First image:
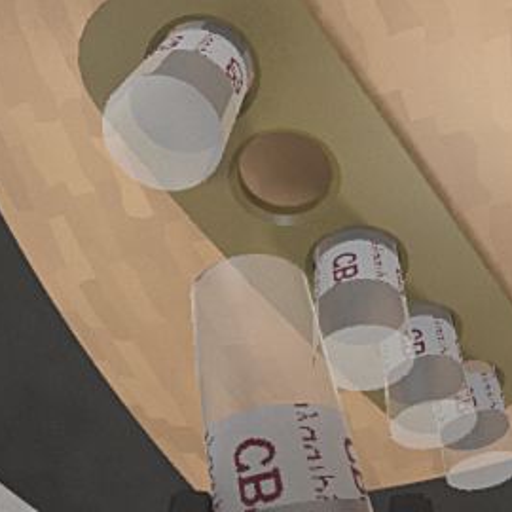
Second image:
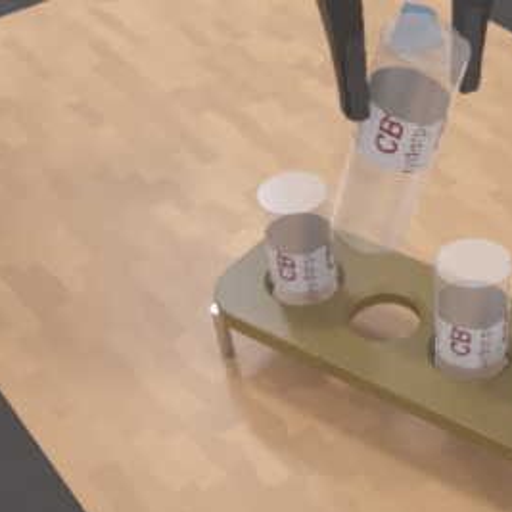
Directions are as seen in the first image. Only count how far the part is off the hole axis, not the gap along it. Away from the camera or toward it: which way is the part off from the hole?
away
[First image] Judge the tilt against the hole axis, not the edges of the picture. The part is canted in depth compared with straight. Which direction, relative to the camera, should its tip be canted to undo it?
Away from the camera
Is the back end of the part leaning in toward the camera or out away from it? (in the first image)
away
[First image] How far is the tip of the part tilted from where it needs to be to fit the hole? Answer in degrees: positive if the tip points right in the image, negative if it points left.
-15°
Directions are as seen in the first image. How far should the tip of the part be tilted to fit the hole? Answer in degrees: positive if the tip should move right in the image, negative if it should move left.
+15°
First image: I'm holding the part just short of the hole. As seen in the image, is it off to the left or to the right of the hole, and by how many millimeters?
To the left, 3.9 mm
